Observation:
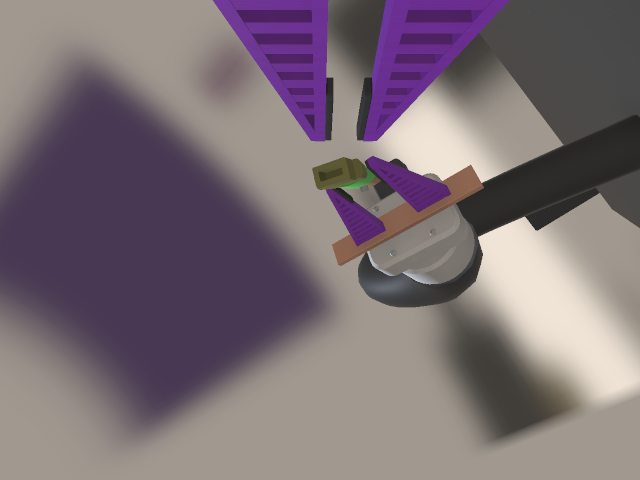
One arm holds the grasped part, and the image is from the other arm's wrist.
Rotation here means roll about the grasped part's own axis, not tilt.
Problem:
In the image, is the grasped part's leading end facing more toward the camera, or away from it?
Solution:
Toward
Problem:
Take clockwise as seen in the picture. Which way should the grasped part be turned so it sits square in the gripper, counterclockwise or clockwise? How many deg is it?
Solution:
14° counterclockwise
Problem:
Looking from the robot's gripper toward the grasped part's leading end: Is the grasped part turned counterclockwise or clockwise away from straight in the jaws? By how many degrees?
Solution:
14° counterclockwise
